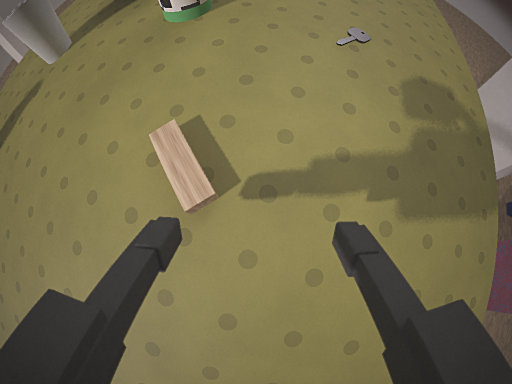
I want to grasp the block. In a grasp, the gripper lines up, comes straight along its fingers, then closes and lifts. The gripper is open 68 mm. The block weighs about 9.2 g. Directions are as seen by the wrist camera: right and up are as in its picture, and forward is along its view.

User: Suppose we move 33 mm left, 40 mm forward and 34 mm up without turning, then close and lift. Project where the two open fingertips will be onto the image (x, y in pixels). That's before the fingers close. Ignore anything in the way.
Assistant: (154, 165) and (257, 165)

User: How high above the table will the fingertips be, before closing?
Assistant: 5 mm

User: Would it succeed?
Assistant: Yes.
